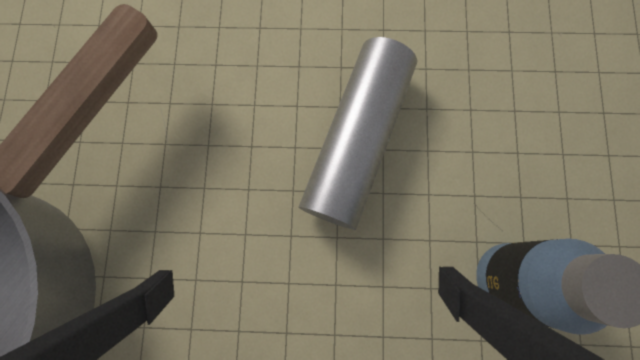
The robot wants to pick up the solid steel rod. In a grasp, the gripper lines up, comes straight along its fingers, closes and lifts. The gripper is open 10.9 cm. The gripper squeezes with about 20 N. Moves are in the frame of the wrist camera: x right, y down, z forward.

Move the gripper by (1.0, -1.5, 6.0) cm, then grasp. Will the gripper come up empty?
Yes

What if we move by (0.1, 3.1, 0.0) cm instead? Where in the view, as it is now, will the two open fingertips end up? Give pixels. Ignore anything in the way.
(175, 357) and (440, 355)

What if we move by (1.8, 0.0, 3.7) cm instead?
(237, 263) and (452, 261)

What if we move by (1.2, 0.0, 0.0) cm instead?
(203, 283) and (467, 280)

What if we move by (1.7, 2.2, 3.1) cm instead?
(232, 311) and (454, 308)

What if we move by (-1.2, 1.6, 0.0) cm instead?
(144, 322) and (408, 320)

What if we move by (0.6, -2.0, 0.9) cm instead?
(196, 231) and (446, 228)
